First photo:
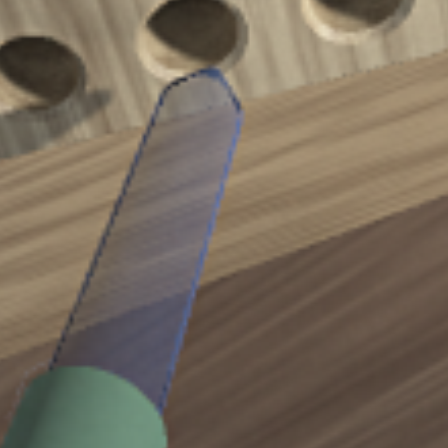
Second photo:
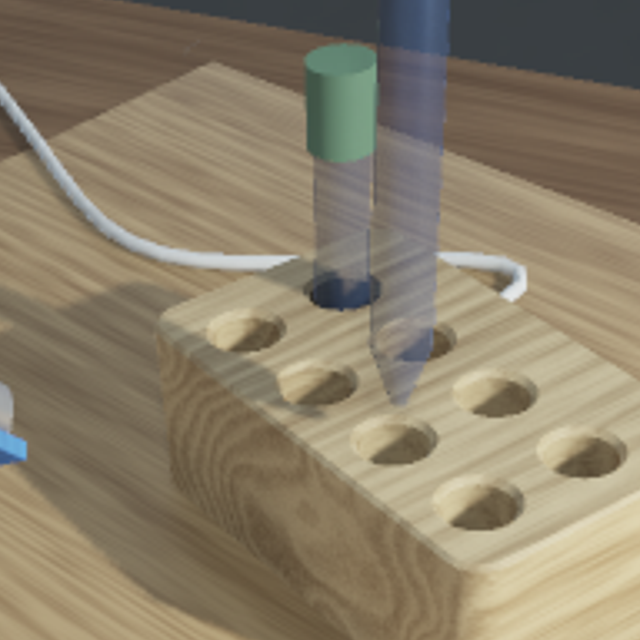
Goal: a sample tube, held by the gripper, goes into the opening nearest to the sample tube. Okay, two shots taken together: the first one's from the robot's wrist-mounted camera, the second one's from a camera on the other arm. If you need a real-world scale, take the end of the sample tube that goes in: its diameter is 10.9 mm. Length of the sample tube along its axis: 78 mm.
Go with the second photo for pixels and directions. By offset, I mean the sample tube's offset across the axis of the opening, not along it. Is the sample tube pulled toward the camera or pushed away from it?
pulled

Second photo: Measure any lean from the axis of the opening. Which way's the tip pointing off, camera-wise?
Toward the camera.

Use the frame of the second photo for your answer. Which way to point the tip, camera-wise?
Away from the camera.
